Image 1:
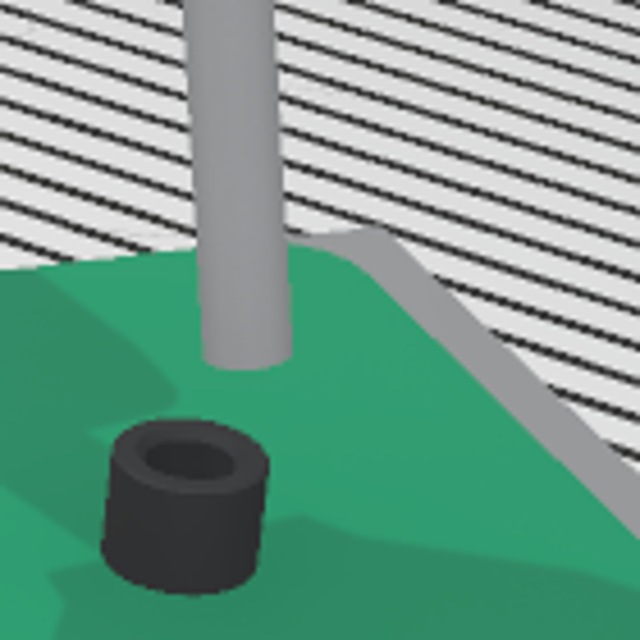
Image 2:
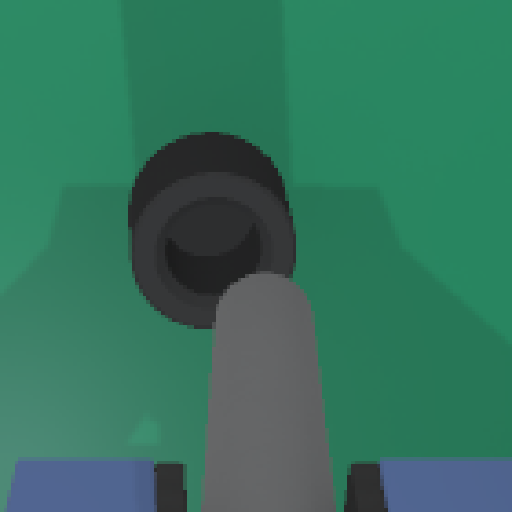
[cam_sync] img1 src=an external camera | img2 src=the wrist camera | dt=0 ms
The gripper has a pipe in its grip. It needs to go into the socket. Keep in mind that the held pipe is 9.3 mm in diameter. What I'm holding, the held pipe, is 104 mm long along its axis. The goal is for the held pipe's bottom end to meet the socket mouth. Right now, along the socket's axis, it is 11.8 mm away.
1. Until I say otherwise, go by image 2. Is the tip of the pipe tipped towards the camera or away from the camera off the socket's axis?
away
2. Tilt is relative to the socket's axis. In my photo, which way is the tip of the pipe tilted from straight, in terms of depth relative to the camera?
Away from the camera
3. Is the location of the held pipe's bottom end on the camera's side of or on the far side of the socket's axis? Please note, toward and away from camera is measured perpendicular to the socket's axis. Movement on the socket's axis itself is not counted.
far side
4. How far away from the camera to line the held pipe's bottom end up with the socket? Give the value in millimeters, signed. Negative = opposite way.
-3
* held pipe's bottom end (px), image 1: [248, 354]
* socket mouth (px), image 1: [191, 453]
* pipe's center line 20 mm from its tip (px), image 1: [237, 170]
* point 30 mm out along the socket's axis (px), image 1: [221, 193]
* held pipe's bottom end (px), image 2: [263, 321]
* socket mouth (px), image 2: [213, 254]
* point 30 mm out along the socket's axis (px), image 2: [230, 383]
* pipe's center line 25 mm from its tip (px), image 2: [265, 388]
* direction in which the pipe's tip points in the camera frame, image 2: [0.09, -0.38, 0.92]
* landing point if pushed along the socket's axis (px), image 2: [255, 273]
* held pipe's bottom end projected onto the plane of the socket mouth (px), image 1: [235, 454]
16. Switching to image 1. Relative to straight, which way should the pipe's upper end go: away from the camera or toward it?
Its upper end should go toward the camera.
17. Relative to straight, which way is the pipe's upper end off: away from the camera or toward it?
Its upper end is off away from the camera.
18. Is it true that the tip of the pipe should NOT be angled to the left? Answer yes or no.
no
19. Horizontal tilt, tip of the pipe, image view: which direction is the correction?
Left
